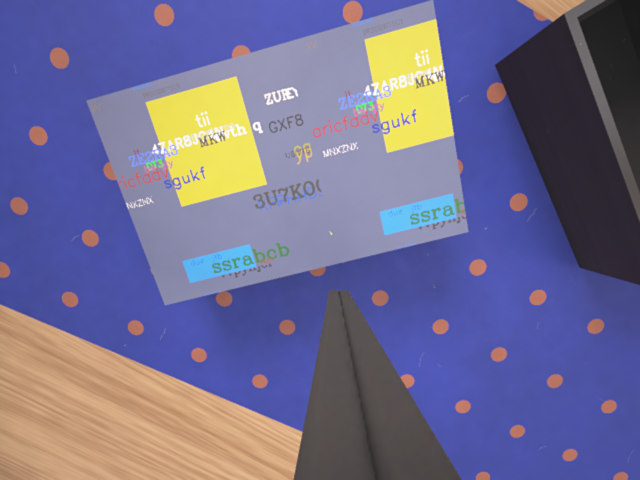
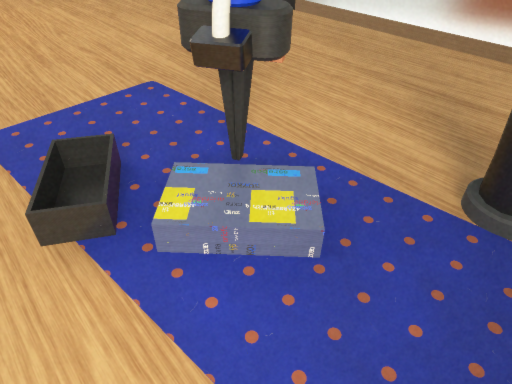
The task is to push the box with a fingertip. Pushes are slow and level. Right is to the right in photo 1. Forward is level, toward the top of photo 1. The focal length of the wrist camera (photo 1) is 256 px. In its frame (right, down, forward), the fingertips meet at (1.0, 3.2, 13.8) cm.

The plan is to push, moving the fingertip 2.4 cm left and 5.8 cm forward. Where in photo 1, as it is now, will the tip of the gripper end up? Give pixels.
(292, 190)

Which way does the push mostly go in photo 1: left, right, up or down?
up

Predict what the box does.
It slides along with almost no turn.

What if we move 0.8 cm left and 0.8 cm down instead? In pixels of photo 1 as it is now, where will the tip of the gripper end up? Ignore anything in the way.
(323, 293)

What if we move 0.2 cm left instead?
(334, 299)

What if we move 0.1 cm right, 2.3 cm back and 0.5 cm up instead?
(340, 343)
